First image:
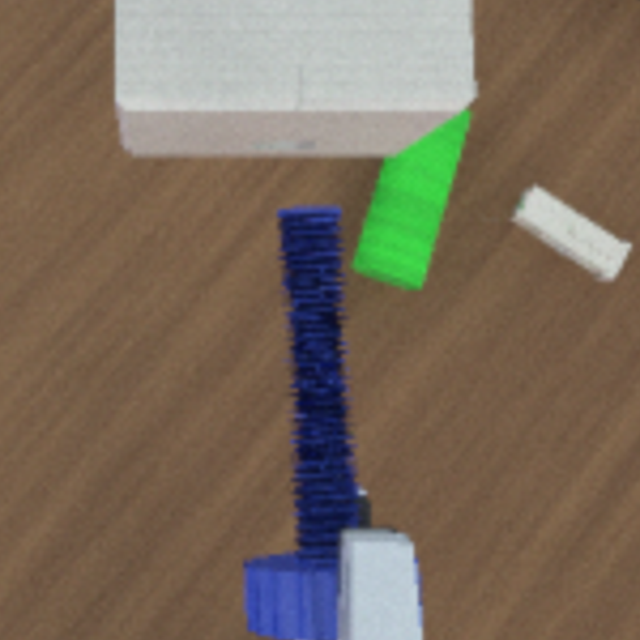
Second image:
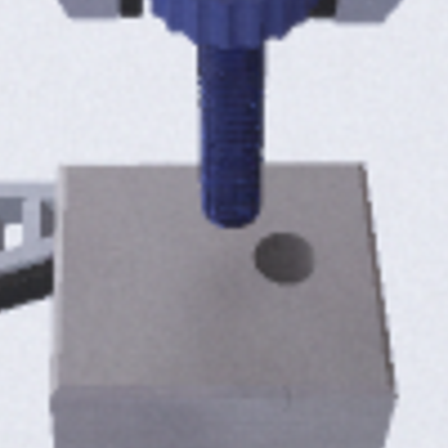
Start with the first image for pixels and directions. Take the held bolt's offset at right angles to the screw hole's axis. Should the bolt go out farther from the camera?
Yes
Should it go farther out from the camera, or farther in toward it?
Farther out from the camera, 5.3 mm.
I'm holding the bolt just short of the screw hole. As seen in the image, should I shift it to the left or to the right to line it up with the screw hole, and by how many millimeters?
To the left, 2.3 mm
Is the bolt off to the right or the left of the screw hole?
It's off to the right.
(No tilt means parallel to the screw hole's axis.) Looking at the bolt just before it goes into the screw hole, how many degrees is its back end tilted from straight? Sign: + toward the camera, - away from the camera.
+2°
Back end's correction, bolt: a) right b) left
b
